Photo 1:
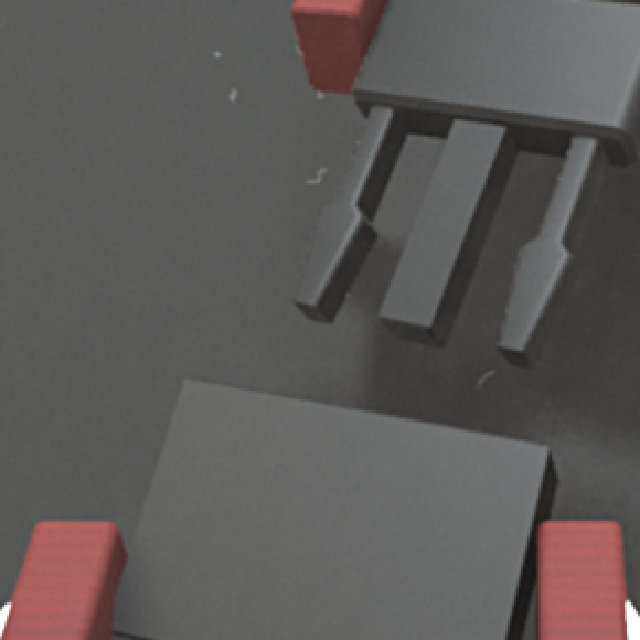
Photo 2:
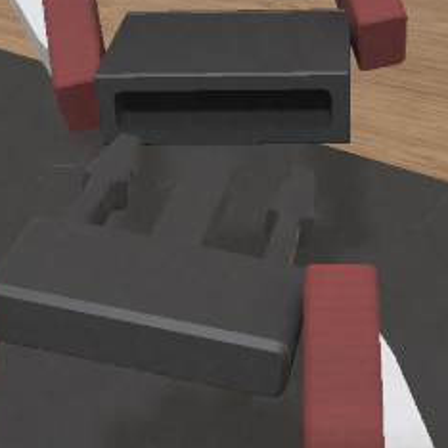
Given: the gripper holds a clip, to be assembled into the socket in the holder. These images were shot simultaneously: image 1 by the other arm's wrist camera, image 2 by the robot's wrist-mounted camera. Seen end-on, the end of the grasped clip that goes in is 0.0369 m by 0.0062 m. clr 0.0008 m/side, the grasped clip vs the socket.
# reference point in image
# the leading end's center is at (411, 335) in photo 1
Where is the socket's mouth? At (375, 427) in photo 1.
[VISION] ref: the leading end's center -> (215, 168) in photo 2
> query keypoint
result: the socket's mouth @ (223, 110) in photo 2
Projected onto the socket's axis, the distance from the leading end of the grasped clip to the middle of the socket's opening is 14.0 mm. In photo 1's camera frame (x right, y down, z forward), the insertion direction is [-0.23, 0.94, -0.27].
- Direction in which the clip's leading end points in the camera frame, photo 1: [-0.32, 0.91, -0.24]
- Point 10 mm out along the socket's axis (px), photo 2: (216, 135)
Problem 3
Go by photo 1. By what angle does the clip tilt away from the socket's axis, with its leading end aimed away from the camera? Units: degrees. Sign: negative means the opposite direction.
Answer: 2.2
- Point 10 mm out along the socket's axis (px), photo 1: (396, 351)
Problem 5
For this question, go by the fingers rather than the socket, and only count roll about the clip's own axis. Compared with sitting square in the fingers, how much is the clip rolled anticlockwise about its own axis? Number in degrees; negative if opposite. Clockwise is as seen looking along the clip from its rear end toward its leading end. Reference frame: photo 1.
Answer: -7.8
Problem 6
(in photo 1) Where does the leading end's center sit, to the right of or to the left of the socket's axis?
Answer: Right
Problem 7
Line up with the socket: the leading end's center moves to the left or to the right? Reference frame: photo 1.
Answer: Left
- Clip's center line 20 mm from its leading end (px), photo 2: (186, 228)
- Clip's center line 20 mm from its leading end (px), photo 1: (463, 198)
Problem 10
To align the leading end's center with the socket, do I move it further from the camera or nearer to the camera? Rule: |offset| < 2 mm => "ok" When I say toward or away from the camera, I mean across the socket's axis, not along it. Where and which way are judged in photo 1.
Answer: Nearer
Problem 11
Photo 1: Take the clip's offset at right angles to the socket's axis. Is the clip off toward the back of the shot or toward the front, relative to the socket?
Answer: Toward the back
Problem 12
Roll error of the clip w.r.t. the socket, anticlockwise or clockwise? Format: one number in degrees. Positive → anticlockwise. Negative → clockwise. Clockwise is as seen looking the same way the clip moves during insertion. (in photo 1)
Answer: -9.9
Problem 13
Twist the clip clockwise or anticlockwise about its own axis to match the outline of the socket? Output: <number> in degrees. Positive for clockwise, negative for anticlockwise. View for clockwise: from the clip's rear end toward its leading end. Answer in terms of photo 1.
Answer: -9.9
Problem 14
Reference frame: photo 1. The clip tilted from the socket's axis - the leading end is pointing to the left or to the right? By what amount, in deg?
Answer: 5.6° left
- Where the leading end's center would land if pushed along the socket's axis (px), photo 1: (383, 437)
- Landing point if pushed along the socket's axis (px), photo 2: (224, 131)
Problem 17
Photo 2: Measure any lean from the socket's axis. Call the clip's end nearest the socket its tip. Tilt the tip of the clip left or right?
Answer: Left
